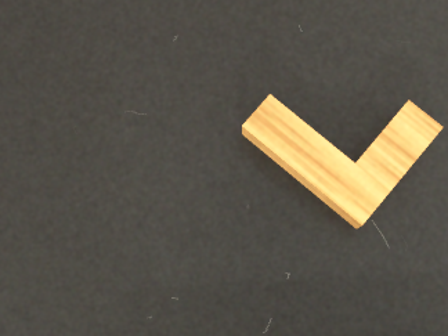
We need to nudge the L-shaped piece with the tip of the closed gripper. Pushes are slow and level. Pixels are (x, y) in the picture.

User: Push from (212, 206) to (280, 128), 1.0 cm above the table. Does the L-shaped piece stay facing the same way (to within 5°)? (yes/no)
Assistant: no
